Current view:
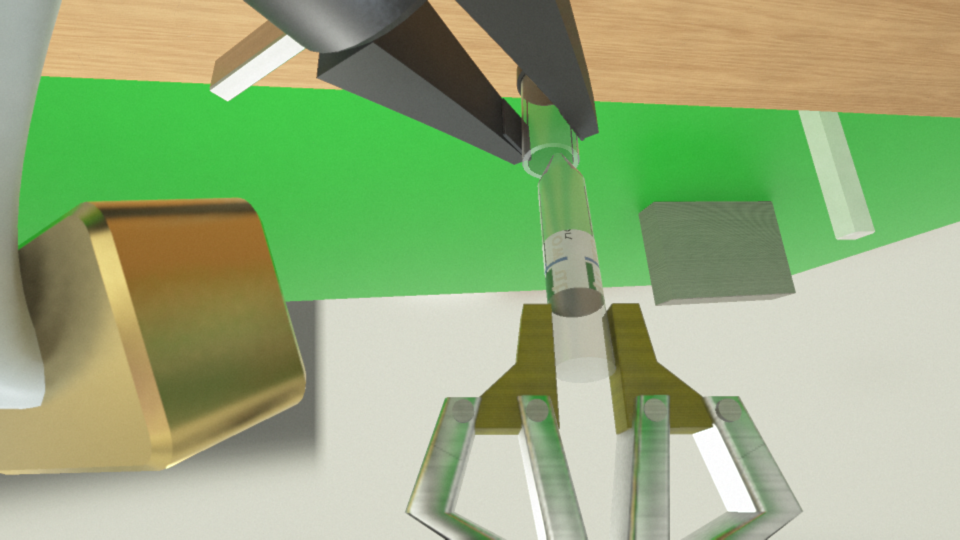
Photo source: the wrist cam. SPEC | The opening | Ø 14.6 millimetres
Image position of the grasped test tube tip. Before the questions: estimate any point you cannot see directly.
[557, 157]
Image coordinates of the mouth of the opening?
[550, 162]
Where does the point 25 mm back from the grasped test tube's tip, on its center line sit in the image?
[565, 216]
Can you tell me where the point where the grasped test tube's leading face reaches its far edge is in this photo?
[557, 161]
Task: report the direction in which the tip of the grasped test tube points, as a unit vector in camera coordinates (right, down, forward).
[0.01, -0.81, 0.59]
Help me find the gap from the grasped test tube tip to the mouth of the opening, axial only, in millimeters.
0.5
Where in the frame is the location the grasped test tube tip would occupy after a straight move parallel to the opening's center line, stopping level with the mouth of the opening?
[557, 155]
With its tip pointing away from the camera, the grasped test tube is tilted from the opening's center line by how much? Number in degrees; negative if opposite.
10
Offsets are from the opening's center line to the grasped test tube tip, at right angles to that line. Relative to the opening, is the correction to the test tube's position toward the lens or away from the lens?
Away from the lens
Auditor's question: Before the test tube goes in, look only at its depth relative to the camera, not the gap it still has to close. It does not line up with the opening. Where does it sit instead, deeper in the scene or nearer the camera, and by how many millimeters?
Nearer the camera, 2.7 mm
